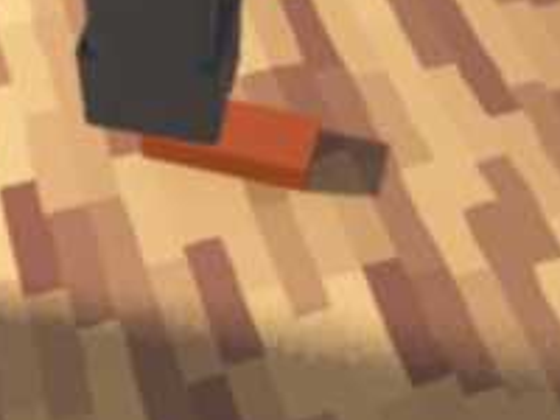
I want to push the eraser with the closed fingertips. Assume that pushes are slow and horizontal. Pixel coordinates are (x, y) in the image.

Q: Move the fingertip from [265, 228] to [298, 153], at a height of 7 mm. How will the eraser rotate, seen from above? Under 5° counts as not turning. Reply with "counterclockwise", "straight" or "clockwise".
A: counterclockwise
